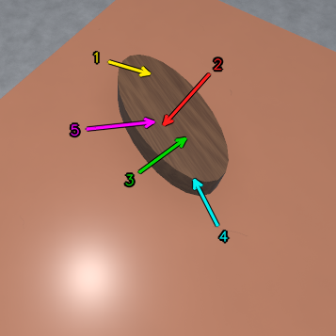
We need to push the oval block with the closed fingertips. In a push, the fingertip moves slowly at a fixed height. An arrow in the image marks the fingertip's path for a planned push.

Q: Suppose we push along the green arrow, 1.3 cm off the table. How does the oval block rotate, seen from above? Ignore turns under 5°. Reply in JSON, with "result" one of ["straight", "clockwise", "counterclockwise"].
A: {"result": "counterclockwise"}
